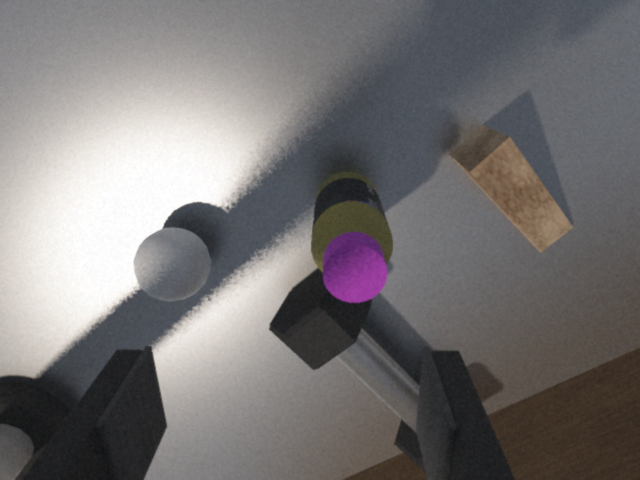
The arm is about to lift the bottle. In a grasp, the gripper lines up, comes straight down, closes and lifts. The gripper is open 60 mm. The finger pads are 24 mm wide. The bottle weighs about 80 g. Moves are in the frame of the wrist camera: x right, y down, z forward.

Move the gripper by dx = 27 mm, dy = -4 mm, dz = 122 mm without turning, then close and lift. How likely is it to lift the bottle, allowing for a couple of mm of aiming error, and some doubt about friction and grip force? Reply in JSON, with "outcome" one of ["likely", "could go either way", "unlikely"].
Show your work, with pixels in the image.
Open fingertips: [299, 298] and [417, 298]
Their height above the table: 75 mm
Way in: clear.
The fingers overlap it by 6 mm from their tips.
They meet a corner or a slope.
That's too steep for friction to hold.
Answer: {"outcome": "unlikely"}

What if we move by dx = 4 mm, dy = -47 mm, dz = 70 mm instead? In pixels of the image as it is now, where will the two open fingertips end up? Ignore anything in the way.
[236, 208] and [389, 207]

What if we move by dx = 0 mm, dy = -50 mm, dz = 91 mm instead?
[235, 205] and [371, 204]

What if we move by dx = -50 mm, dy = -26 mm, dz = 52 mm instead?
[72, 264] and [241, 264]

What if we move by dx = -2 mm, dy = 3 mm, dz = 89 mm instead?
[229, 324] and [367, 325]

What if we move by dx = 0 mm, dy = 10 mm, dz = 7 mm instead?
[170, 419] and [412, 421]

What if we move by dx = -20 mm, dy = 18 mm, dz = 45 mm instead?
[150, 396] and [329, 397]

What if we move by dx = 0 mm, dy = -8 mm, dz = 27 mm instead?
[193, 331] and [398, 331]
